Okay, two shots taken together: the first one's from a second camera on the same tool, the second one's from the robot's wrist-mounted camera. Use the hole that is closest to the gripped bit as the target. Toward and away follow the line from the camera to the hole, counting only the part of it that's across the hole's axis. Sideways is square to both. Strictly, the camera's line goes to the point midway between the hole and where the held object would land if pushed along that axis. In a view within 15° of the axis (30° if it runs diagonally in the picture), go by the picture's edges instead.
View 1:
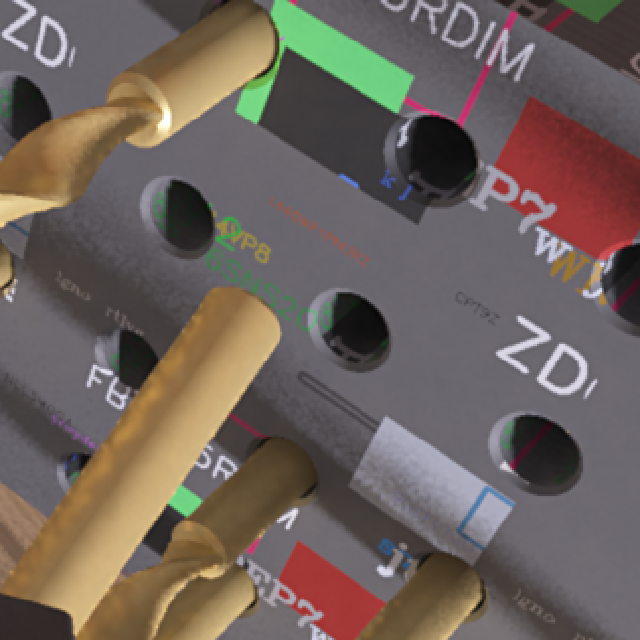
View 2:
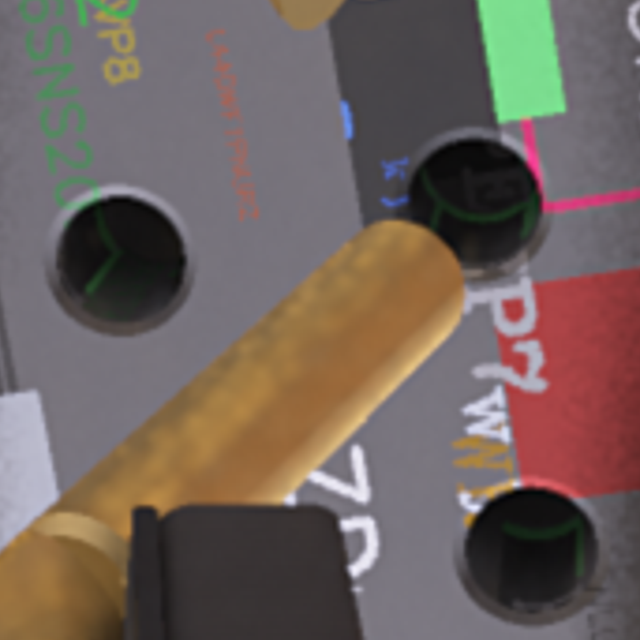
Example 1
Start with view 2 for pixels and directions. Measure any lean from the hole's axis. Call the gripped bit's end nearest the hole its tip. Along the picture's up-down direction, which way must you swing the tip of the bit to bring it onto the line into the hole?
Downward

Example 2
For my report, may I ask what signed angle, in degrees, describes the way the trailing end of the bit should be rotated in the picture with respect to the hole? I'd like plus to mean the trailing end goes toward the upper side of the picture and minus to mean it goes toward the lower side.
+10°

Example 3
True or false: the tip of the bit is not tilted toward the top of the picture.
False

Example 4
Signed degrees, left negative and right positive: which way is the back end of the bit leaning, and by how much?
-18°

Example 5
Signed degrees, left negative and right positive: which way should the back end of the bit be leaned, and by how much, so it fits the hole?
+18°

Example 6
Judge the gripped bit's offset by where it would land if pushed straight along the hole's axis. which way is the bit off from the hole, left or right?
left

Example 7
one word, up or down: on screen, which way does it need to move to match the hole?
down

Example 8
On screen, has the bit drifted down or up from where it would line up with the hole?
Up

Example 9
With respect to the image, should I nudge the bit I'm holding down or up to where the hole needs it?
down
